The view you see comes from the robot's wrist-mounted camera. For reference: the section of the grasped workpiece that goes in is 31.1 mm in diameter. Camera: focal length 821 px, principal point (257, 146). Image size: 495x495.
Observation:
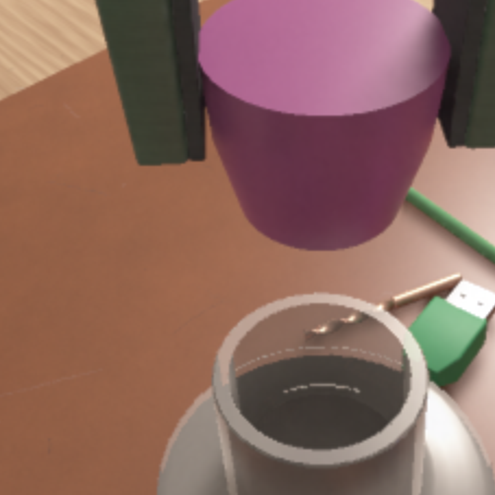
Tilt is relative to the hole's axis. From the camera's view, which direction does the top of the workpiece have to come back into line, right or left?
Left

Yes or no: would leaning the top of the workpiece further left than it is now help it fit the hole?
yes

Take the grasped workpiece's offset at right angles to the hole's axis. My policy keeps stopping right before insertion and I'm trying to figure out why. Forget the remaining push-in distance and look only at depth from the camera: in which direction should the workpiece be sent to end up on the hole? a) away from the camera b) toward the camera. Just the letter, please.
b

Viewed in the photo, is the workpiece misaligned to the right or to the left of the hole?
Right

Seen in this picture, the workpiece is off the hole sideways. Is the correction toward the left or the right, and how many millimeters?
Toward the left, 1.3 mm

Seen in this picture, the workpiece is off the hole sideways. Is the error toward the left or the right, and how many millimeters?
Toward the right, 1.3 mm

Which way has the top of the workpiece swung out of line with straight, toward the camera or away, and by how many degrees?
Toward the camera, 4°
